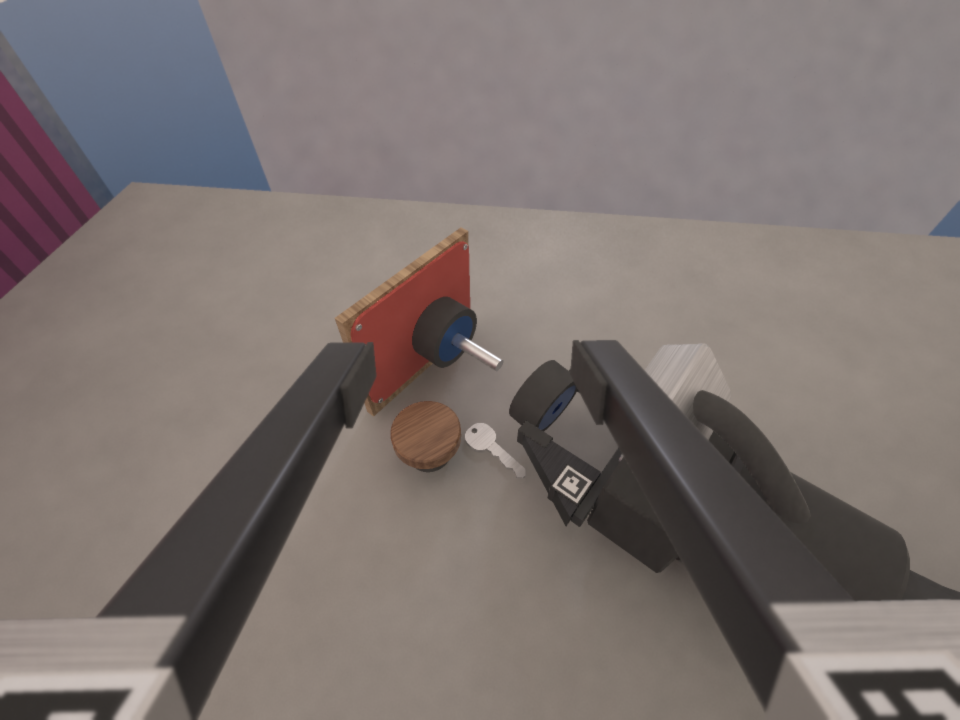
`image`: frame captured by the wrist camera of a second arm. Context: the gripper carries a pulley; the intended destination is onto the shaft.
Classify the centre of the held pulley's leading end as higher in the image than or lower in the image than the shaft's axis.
lower
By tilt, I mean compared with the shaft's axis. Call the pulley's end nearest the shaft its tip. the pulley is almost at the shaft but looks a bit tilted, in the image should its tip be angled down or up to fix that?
its tip should be angled down.
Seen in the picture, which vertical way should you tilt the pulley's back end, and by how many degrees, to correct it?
Up, 7°
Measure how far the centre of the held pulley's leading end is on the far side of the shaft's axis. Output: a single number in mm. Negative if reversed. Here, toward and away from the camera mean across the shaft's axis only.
2.8
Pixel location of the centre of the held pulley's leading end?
(532, 387)
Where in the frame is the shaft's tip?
(499, 365)
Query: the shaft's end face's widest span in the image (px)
13
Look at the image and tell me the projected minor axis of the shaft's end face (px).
5
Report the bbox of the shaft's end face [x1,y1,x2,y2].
[495, 359, 503, 371]
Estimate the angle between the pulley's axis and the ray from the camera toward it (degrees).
75
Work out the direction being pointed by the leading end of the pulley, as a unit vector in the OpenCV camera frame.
[-0.71, -0.59, 0.38]
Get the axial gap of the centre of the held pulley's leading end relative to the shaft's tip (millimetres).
25.5
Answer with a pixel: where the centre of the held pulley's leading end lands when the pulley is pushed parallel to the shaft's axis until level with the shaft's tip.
(499, 367)
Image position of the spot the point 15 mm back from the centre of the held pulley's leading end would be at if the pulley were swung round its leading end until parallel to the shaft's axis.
(552, 400)
